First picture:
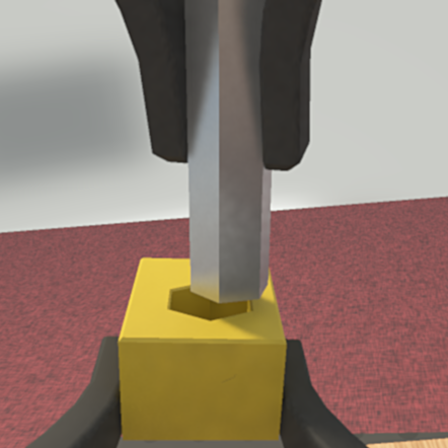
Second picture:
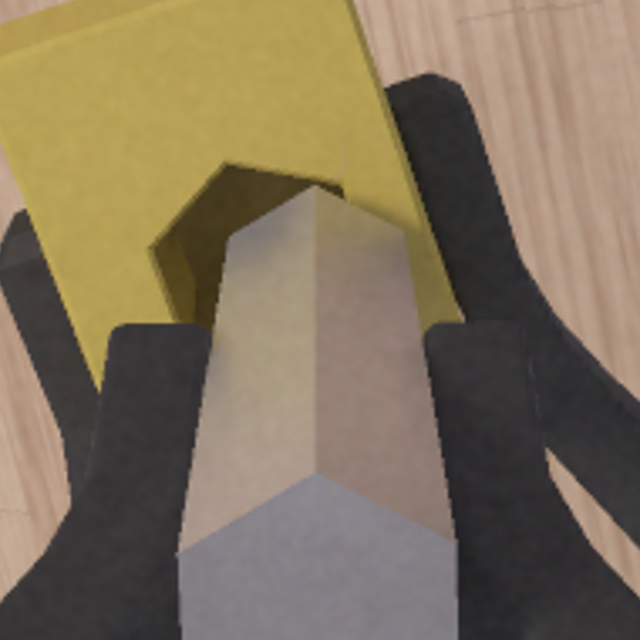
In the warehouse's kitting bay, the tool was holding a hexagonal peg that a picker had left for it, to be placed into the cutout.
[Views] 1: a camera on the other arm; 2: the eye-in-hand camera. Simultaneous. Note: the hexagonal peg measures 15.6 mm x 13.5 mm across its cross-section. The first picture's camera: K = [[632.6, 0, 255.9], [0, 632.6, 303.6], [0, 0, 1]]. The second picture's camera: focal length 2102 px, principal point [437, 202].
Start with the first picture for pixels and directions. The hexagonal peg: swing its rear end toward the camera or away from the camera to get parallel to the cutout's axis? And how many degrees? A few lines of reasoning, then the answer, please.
If it were straight, the hexagonal peg would be seen about 66° from end-on
It's seen about 68° from end-on
Its rear end leans 68 - 66 = 2° away from the camera, so its tip points toward the camera
=> Toward, 2 degrees
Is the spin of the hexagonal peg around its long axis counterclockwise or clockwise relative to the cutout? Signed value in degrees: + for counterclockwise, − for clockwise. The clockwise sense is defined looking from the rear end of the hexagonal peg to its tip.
-17
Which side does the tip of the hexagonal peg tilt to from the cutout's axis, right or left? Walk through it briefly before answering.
Tip at [230, 287]
30 mm back along its center line: [231, 130]
If it were straight, that would be at [236, 130]
The difference has a component of 4.9 px left
At about 5.69 px/mm, that's 4.9 / 5.69 = 0.9 mm
Its rear end leans asin(0.9 / 30) = 2° that way, so its tip points right
=> Right
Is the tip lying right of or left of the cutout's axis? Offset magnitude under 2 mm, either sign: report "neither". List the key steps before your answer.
Tip at [230, 287], cutout at [210, 299]
Gap along the axis ≈ 3.3 mm
Pushed straight in, it lands at [229, 302]
Its miss has a component of 19.3 px right
Scale that way ≈ 5.05 px/mm
Offset = 19.3 / 5.05 = 3.8 mm
=> Right
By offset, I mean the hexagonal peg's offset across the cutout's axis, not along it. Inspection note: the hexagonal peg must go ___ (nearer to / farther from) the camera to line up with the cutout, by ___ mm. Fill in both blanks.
Farther from, 1.3 mm
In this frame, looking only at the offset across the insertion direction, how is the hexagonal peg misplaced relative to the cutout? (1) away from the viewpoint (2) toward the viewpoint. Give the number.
2
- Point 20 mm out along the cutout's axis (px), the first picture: [212, 201]
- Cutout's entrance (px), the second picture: [265, 270]
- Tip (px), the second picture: [318, 282]
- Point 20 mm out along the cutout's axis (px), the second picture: [268, 348]
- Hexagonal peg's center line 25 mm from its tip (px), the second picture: [318, 383]
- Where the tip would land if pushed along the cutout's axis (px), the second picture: [316, 271]
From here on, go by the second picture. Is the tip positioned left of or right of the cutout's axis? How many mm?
Right, 4.0 mm
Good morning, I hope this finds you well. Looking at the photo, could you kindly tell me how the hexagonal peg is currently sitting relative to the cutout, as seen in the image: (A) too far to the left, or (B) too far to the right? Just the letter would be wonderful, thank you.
B
